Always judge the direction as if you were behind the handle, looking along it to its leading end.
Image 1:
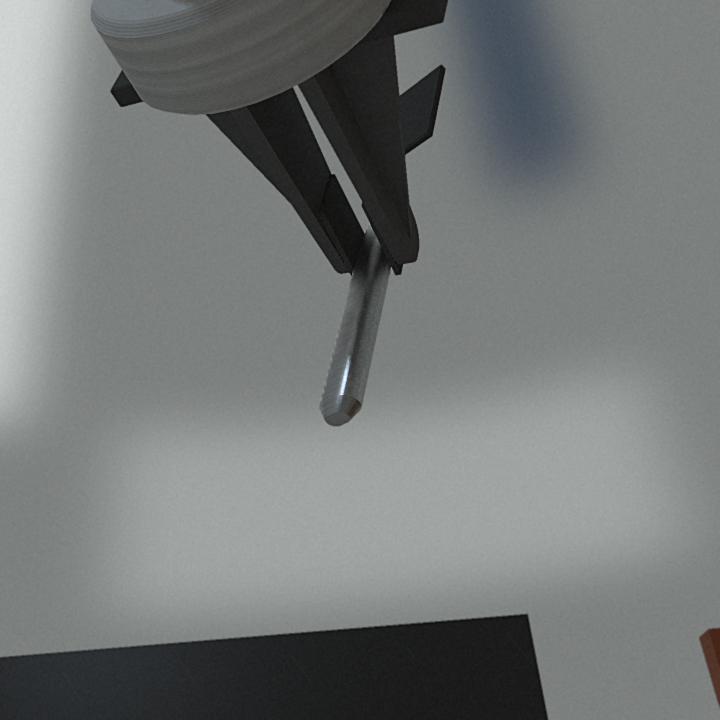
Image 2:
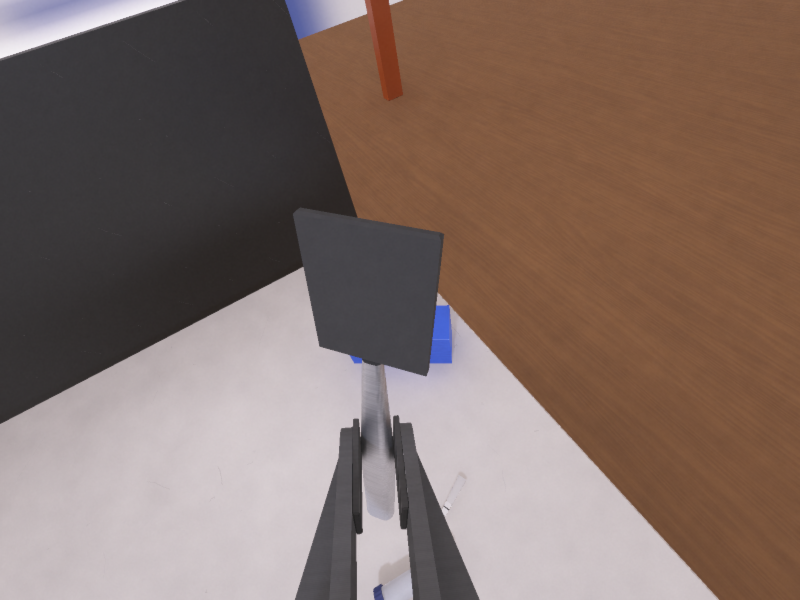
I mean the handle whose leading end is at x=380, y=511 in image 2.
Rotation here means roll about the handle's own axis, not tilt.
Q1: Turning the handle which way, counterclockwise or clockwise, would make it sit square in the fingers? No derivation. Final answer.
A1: Counterclockwise
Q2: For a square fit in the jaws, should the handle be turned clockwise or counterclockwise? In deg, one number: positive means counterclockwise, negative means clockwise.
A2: 24.3
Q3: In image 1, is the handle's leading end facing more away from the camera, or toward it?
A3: Toward
